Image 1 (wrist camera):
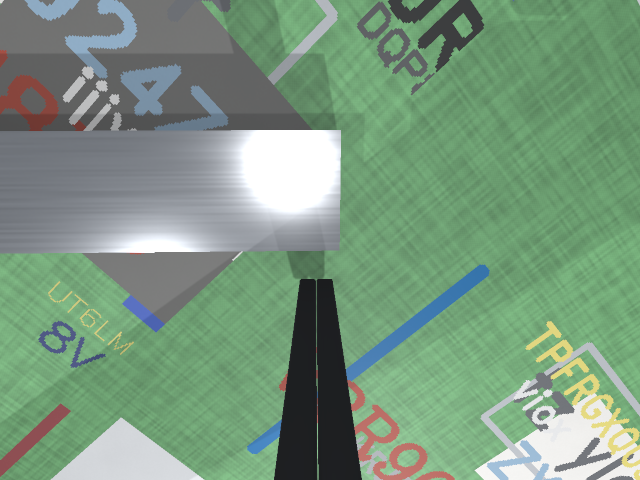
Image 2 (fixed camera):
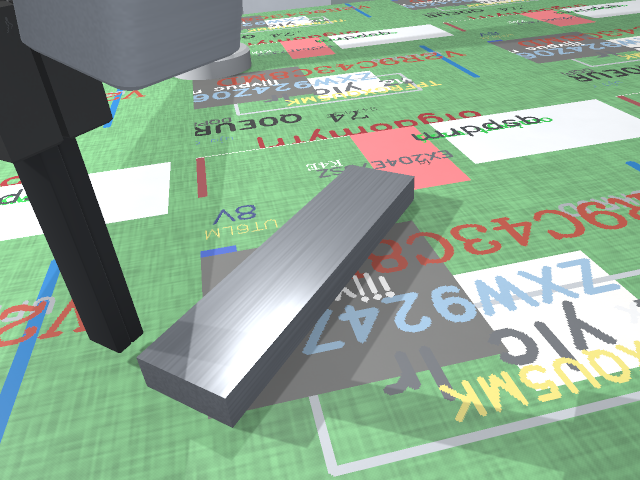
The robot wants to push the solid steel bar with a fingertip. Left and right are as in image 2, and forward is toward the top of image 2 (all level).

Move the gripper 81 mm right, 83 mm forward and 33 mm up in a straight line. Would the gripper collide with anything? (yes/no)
no
